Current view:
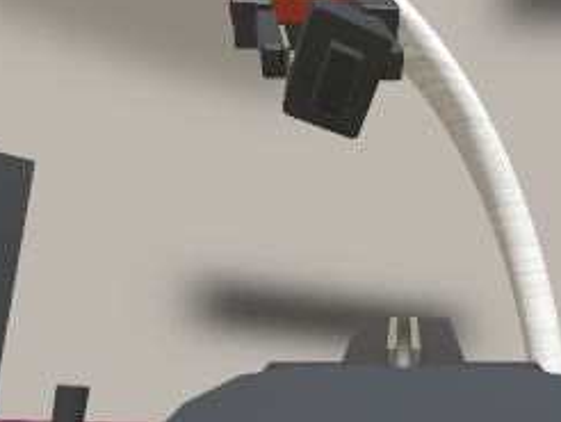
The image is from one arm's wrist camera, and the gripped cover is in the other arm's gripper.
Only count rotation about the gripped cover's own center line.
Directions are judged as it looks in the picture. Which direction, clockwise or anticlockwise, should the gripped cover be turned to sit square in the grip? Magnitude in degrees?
19° anticlockwise
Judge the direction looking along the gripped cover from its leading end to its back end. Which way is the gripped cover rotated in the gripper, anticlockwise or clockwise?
clockwise
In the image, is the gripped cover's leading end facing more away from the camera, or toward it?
toward
